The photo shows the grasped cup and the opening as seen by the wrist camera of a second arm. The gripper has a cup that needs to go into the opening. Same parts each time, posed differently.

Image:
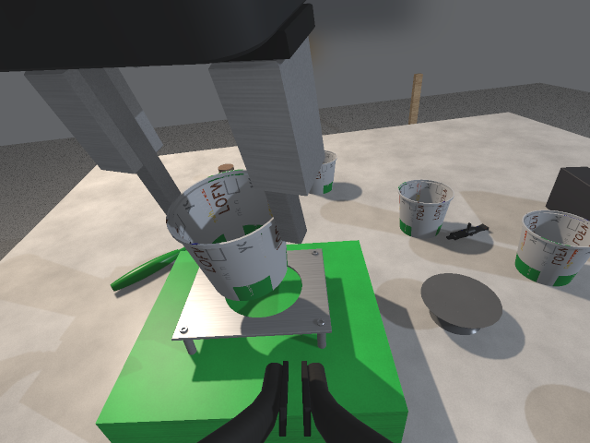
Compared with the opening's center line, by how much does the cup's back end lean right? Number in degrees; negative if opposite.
-5
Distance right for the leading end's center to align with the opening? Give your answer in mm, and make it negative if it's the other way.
6.0
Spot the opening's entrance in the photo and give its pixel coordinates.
(263, 286)
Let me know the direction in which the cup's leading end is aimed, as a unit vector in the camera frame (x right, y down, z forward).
[0.14, 0.75, 0.65]

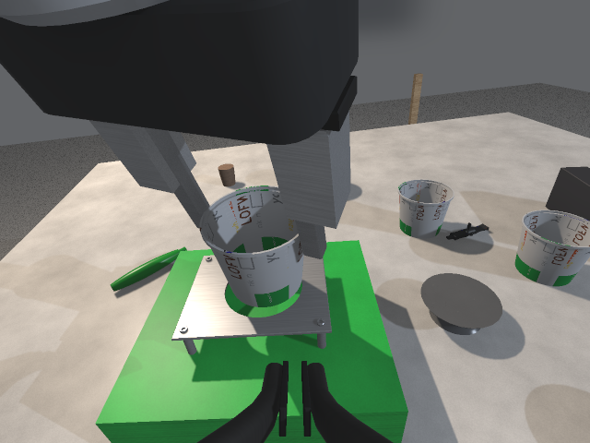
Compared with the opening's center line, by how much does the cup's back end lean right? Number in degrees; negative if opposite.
-1
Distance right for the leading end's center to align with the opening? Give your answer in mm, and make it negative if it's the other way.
-2.9
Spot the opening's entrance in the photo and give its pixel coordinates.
(263, 286)
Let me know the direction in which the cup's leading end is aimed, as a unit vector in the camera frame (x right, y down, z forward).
[0.07, 0.78, 0.63]

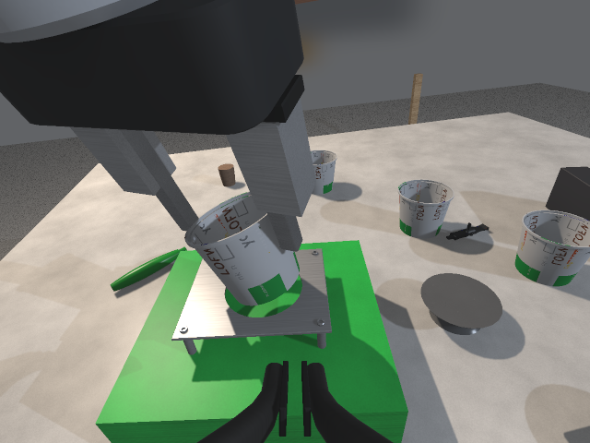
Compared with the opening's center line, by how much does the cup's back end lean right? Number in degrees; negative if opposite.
-16
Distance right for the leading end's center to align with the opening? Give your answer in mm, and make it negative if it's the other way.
-2.8
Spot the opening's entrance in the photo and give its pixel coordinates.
(263, 286)
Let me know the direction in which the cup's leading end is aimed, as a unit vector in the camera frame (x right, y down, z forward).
[0.36, 0.83, 0.43]

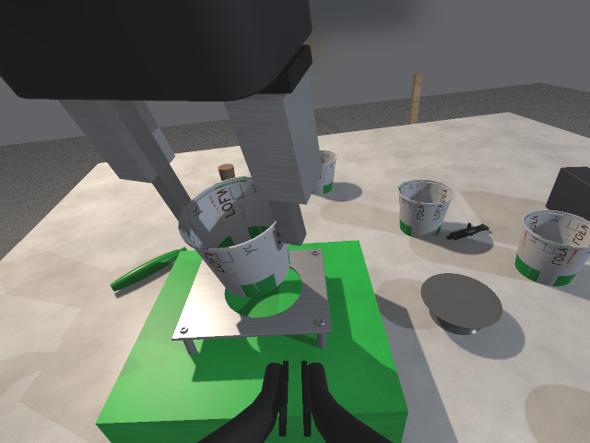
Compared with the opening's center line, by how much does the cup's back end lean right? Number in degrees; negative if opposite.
-7
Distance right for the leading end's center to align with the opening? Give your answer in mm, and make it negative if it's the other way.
2.8
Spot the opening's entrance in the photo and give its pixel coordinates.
(263, 286)
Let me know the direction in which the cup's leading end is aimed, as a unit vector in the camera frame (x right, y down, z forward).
[0.17, 0.72, 0.67]

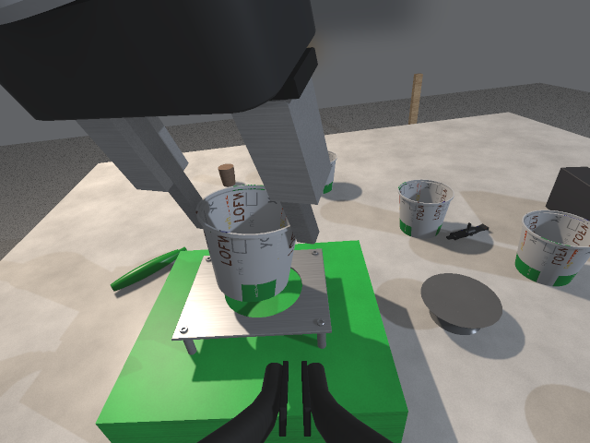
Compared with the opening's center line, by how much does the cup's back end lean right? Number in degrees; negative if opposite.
7
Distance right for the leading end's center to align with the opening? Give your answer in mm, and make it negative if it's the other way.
5.2
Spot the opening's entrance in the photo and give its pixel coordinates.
(263, 286)
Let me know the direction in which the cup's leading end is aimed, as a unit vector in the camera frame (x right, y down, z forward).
[-0.05, 0.86, 0.50]

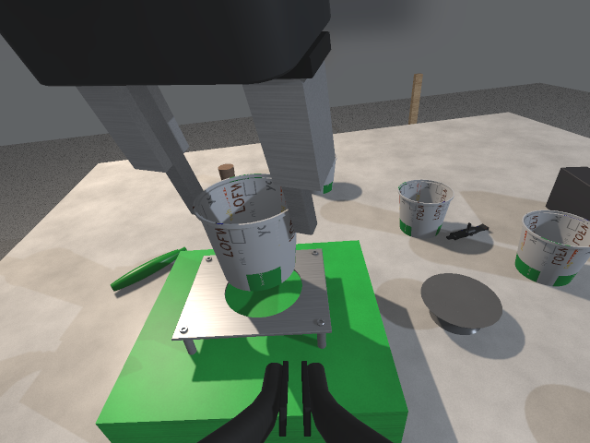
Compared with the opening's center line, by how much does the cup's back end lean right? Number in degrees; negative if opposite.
0
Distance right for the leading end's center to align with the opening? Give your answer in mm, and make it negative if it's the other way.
0.0
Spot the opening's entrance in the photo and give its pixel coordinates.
(263, 286)
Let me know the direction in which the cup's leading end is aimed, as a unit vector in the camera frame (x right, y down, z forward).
[0.08, 0.84, 0.54]

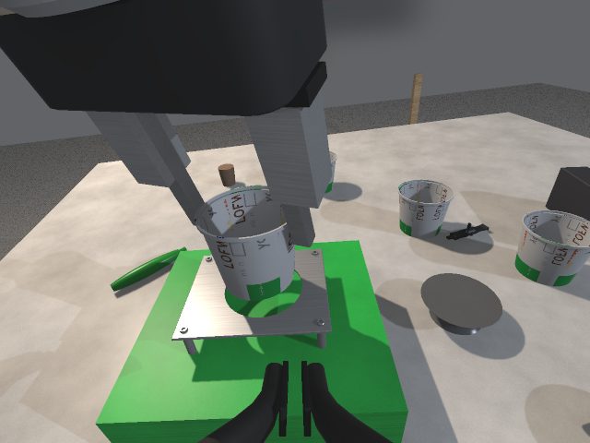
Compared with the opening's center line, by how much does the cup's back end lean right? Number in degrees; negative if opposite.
0
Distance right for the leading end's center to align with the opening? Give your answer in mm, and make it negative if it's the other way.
1.1
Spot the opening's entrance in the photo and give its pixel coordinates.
(263, 286)
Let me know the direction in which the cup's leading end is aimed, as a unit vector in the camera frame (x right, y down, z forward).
[0.08, 0.84, 0.54]

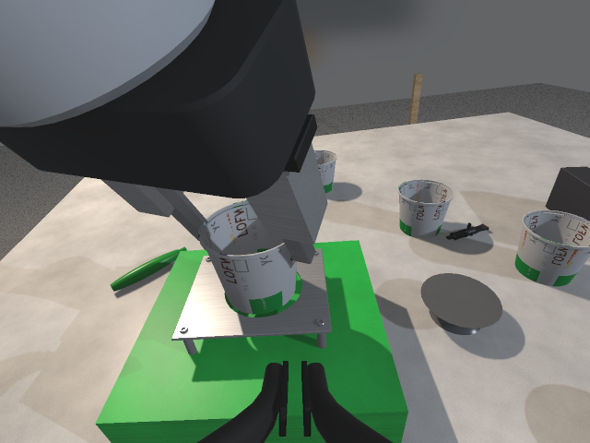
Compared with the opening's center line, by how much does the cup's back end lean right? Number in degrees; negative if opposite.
0
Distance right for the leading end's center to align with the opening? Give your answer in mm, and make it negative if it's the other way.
1.2
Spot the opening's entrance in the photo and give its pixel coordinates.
(263, 286)
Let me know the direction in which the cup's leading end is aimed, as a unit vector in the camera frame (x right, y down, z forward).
[0.08, 0.84, 0.54]
